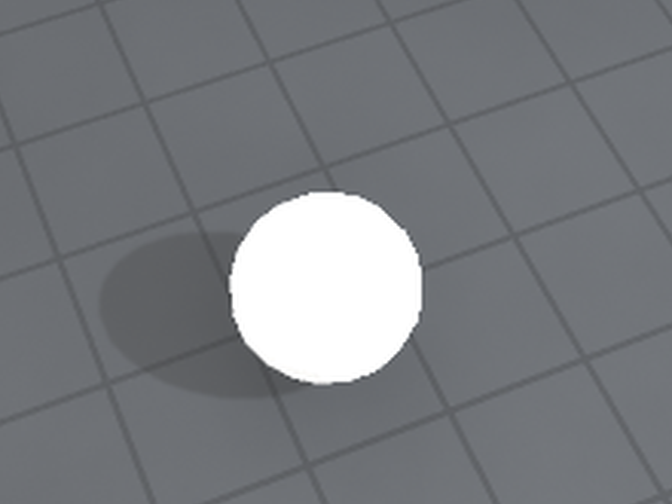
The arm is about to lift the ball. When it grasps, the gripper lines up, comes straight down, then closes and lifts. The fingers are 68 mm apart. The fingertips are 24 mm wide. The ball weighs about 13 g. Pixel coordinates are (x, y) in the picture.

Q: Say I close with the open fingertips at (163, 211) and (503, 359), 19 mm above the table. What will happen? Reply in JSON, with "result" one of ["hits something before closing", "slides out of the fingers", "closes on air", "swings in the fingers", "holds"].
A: {"result": "holds"}
